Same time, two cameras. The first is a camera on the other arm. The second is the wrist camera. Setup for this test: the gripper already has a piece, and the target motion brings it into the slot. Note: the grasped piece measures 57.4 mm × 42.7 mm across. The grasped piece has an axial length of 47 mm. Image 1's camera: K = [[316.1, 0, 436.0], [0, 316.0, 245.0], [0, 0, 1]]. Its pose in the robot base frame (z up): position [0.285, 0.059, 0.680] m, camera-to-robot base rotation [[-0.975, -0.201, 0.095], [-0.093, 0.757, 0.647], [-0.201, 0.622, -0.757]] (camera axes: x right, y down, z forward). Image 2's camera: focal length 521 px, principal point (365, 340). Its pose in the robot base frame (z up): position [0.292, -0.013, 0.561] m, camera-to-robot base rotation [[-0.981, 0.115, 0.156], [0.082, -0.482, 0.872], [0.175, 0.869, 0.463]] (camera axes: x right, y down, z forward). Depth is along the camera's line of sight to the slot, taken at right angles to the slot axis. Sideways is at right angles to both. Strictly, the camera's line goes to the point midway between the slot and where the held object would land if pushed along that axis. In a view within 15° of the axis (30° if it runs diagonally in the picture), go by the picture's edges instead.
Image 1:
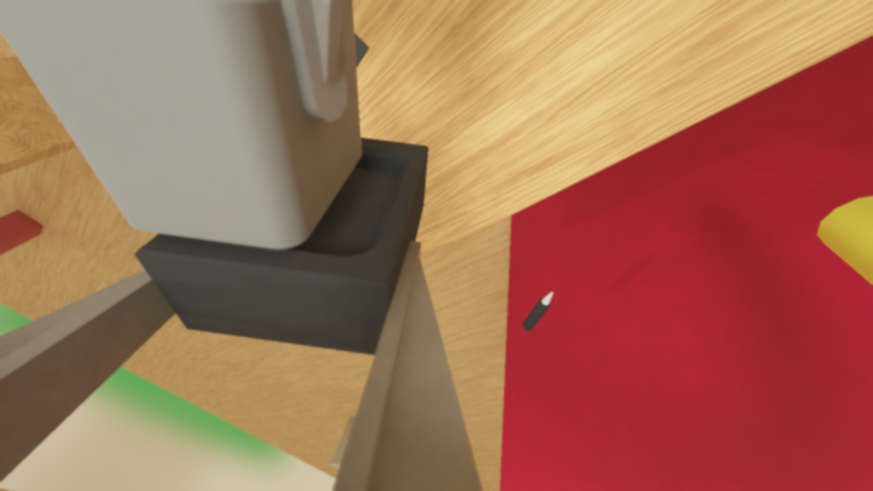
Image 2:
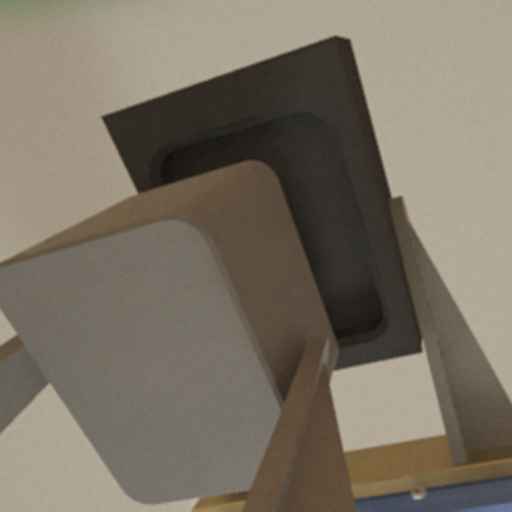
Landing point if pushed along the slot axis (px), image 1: (271, 187)
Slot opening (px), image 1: (322, 184)
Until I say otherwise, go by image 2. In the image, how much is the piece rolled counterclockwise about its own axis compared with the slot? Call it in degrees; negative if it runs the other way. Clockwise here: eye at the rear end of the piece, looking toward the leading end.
0.0
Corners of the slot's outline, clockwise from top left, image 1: (189, 230), (294, 139), (407, 154), (366, 254)
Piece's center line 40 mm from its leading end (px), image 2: (173, 366)
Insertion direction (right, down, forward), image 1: [-0.09, 0.76, 0.64]
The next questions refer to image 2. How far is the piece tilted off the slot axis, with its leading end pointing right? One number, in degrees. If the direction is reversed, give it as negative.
-0.1
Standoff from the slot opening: 2.0 mm
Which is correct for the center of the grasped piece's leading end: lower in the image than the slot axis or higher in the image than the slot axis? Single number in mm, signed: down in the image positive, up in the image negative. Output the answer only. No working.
9.4
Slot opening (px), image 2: (275, 250)
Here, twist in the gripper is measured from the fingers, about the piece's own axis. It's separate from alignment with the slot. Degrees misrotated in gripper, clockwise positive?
-22.0°
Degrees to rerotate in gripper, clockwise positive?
+22.0°
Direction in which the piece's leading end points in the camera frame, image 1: [-0.09, 0.76, 0.65]
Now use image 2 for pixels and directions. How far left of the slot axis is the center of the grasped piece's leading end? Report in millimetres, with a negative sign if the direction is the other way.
11.3
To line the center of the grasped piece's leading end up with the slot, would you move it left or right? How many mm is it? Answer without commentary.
Right, 11.3 mm
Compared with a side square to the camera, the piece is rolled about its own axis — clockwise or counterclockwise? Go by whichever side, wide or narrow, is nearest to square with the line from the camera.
Clockwise
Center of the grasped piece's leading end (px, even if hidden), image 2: (234, 286)
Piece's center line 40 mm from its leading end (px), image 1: (224, 18)
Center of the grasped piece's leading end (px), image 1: (270, 181)
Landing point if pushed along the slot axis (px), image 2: (237, 283)
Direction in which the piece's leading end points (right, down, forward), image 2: [0.08, -0.48, 0.87]
